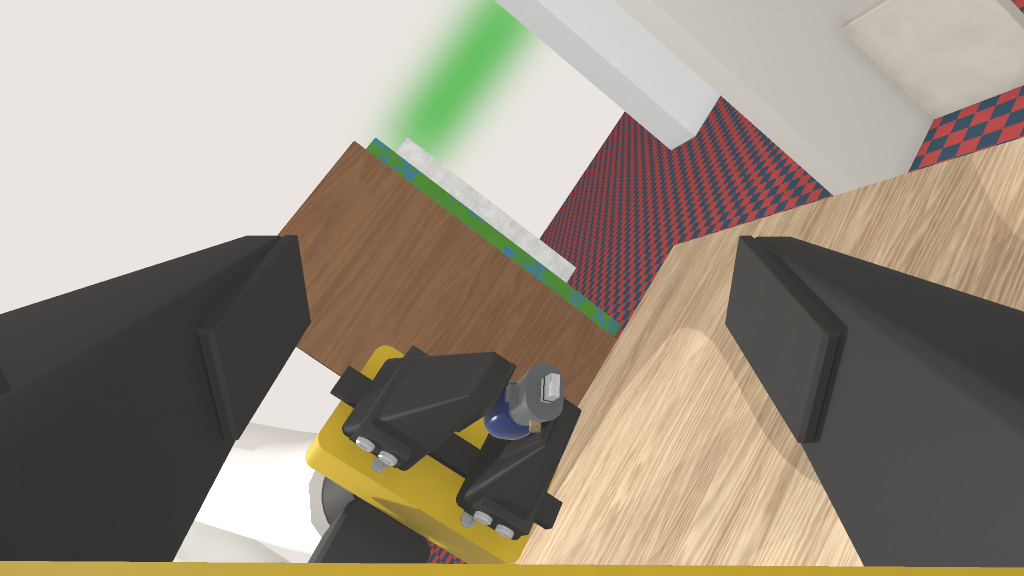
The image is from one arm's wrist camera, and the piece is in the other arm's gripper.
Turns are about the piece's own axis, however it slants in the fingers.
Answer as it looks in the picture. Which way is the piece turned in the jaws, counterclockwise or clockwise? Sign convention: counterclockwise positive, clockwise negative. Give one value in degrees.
23
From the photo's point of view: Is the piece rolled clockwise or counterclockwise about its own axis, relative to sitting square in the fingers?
Counterclockwise
